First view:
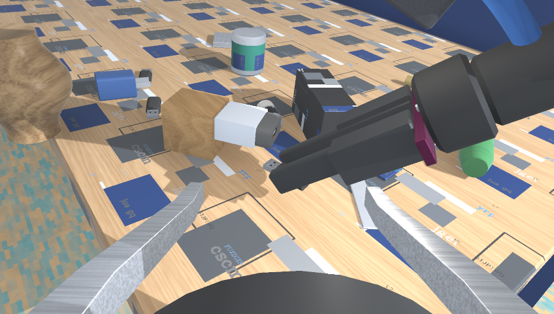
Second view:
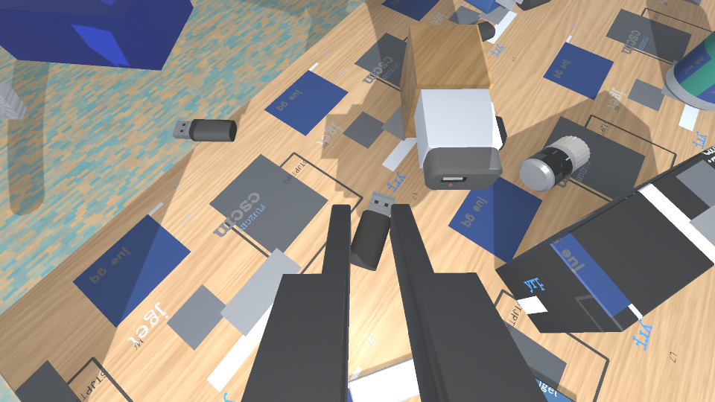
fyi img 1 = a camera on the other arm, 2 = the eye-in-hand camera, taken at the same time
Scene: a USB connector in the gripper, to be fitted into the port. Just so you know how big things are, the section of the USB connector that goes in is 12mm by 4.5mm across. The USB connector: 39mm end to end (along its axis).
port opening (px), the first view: (274, 132)
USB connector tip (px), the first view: (266, 163)
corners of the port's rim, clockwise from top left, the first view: (277, 126), (276, 131), (272, 137), (273, 133)
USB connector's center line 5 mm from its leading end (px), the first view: (271, 165)
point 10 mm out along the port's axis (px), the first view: (285, 134)
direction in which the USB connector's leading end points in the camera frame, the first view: [-0.81, -0.40, 0.42]
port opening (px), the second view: (453, 179)
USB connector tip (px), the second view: (384, 195)
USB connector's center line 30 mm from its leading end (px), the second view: (366, 248)
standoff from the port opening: 3.6 mm
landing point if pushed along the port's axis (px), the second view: (383, 189)
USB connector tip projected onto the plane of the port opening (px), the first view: (262, 162)

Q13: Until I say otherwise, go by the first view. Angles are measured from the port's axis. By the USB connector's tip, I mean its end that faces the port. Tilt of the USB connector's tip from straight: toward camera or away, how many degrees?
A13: Away, 15.5°

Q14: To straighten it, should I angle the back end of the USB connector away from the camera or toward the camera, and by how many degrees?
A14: Away from the camera, 15.5 degrees

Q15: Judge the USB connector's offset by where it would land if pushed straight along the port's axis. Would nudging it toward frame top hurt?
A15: No

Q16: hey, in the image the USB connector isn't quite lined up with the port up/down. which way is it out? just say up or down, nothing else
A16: down

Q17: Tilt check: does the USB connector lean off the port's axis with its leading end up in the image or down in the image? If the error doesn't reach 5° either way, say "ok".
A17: up

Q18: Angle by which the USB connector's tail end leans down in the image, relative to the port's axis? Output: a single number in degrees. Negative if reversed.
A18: 11.6

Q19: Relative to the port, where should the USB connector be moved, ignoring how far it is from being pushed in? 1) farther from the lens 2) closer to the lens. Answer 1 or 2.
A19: 1

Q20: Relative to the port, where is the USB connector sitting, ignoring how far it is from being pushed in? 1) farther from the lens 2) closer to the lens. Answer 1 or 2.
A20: 2

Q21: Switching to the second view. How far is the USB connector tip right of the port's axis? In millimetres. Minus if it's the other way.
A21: -35.5

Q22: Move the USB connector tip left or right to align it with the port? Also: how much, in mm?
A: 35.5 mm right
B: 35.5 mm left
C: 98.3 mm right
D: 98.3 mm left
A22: A
